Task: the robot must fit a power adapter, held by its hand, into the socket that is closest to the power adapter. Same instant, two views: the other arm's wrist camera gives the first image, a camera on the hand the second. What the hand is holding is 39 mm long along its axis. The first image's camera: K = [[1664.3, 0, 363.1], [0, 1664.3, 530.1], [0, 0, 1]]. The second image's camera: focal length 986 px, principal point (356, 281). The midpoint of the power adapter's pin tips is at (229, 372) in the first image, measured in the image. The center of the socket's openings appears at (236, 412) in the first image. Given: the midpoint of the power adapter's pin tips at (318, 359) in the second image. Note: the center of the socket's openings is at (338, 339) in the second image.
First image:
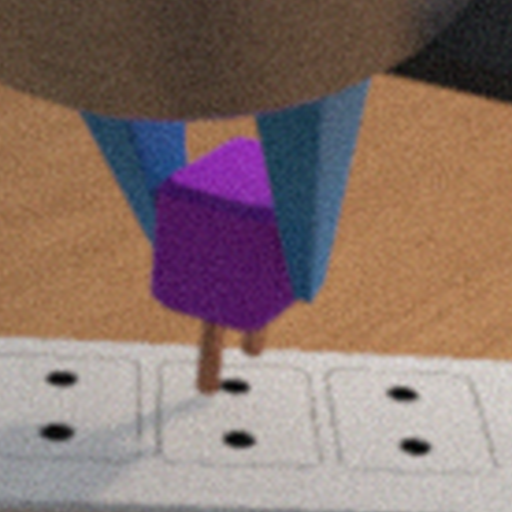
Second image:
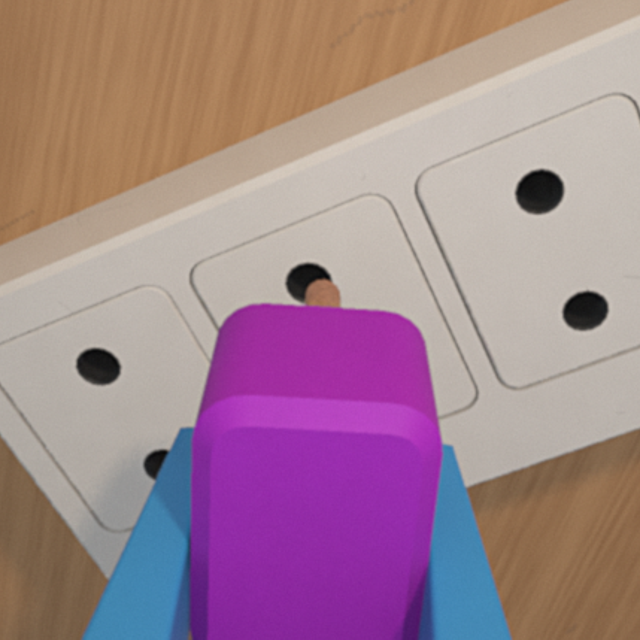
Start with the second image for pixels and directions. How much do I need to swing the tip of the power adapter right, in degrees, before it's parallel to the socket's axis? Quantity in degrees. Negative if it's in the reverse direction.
1
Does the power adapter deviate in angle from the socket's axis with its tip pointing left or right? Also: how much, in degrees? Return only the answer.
Left, 1°
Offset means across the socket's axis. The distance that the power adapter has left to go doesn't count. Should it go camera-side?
No.
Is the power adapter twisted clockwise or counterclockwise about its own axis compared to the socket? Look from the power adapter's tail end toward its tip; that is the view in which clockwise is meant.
Clockwise
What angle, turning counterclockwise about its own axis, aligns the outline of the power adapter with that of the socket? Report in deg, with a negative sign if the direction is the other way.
28
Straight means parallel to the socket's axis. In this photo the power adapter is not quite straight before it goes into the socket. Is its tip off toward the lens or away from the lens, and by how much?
Away from the lens, 3°
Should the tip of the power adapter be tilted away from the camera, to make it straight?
No
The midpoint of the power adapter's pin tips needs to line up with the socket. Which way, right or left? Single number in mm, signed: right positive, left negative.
2.5
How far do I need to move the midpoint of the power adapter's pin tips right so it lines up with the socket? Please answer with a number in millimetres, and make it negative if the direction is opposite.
2.5
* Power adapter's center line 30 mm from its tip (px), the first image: (246, 219)
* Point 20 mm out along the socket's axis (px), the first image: (244, 316)
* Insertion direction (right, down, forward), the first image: [-0.11, 0.82, 0.57]
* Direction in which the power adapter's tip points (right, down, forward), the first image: [-0.14, 0.84, 0.52]
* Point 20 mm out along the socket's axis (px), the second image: (335, 425)
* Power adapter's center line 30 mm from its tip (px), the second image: (312, 501)
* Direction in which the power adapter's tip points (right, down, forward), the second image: [-0.01, -0.41, 0.91]
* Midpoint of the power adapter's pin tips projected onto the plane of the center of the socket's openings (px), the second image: (320, 331)
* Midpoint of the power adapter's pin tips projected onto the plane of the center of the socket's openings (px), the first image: (227, 406)
